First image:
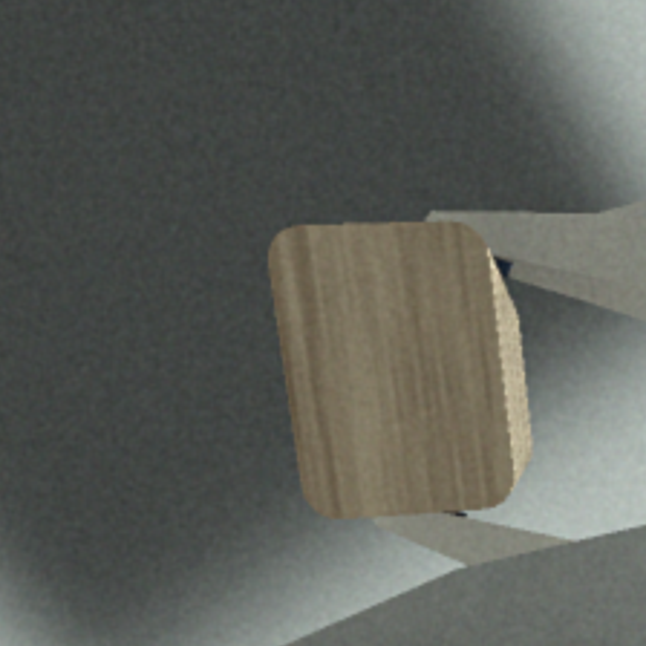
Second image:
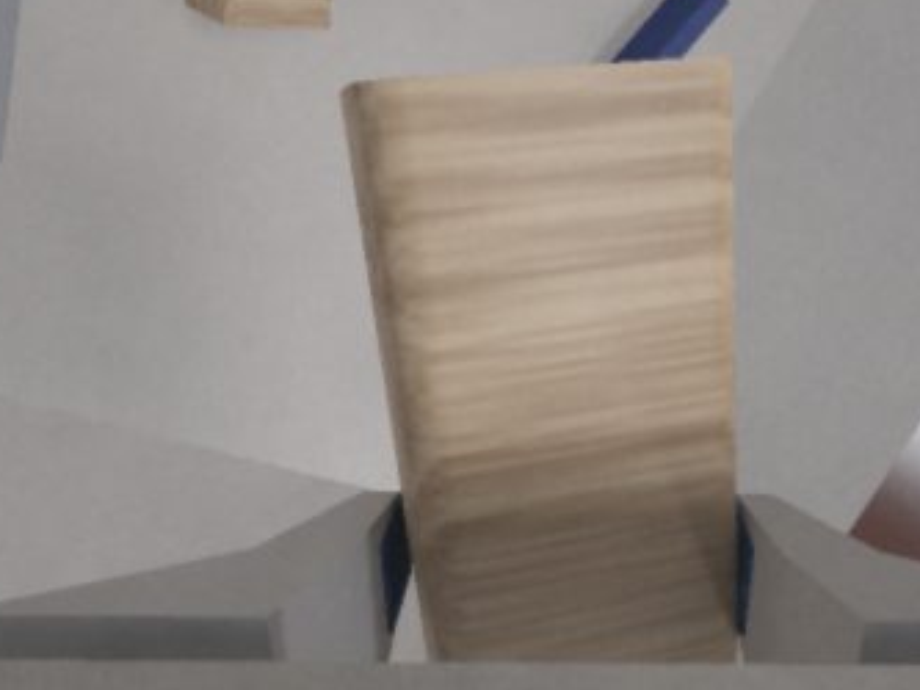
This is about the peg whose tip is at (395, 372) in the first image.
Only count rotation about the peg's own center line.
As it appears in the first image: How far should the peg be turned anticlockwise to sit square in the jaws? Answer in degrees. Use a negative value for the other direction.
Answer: -17
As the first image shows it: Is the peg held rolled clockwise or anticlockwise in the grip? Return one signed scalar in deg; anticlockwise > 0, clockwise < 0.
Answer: 17
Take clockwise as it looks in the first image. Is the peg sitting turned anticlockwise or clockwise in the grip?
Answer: anticlockwise
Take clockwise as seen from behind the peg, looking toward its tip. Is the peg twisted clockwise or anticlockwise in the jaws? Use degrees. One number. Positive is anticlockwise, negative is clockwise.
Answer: -17
